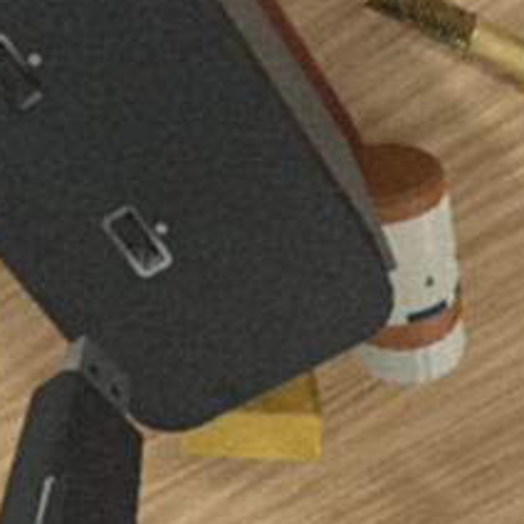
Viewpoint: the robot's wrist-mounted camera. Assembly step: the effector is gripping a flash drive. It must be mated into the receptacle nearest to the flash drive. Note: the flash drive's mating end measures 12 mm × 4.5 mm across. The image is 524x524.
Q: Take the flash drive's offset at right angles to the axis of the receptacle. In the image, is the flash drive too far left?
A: Yes
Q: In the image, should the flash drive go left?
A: No
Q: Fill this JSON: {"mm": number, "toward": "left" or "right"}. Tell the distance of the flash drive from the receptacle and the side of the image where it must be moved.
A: {"mm": 3, "toward": "right"}
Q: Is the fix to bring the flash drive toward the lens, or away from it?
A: Toward the lens, 12 mm.
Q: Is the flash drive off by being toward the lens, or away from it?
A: Away from the lens, 12 mm.
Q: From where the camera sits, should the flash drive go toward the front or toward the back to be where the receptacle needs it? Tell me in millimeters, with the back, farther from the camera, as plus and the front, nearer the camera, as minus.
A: -12 mm
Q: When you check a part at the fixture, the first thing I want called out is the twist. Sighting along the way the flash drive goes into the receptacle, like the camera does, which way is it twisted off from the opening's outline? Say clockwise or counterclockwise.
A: counterclockwise
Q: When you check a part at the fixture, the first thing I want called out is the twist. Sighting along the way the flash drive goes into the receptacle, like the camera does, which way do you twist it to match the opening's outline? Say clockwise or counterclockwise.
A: clockwise
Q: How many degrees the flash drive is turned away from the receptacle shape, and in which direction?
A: 5° counterclockwise
